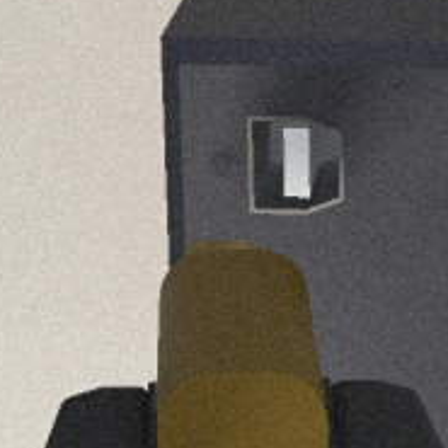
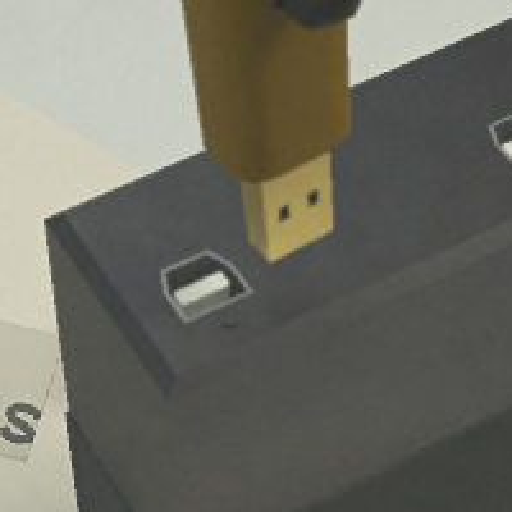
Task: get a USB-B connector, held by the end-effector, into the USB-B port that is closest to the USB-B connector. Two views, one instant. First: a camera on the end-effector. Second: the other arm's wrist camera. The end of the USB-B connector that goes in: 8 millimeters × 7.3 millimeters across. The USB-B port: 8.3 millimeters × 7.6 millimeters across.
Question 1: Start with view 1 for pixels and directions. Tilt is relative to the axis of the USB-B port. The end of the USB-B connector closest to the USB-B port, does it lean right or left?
It leans left.

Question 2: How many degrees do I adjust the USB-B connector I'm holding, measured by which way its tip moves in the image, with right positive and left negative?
7°

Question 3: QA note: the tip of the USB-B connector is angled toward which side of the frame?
Left

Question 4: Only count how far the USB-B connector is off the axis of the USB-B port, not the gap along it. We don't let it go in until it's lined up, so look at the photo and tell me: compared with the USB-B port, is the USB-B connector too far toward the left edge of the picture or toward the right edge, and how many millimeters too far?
Toward the left edge, 2.0 mm

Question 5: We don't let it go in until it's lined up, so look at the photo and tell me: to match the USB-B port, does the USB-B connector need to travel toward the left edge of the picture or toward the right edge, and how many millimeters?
Toward the right edge, 2.0 mm

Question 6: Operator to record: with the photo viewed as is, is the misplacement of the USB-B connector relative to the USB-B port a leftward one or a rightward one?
Leftward

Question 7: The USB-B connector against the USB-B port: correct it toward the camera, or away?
toward the camera

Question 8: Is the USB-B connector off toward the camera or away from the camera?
away from the camera

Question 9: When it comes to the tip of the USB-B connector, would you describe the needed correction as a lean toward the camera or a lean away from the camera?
Toward

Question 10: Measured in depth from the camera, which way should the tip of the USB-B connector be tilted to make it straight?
Toward the camera
